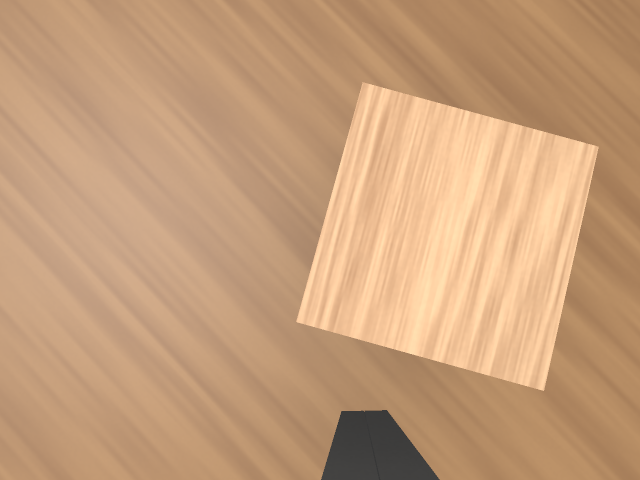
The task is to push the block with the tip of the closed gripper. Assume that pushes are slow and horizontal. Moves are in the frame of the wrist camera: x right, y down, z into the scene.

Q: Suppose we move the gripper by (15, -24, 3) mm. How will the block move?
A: It slides, and turns counterclockwise by about 20° (seen from above).

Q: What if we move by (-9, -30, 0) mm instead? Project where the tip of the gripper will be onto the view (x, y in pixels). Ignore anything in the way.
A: (318, 289)
